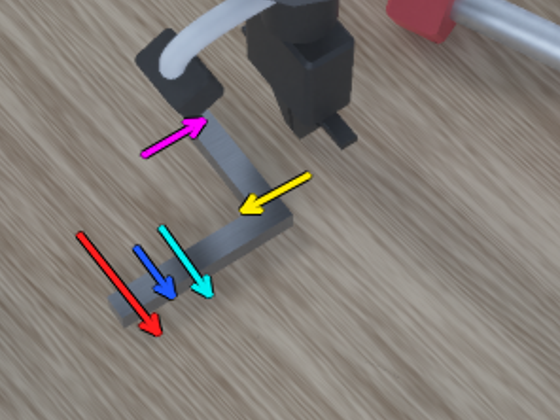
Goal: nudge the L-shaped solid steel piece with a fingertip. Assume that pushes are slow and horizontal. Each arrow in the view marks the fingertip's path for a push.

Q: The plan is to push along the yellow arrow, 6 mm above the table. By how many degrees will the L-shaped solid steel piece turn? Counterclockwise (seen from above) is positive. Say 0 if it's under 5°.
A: 0
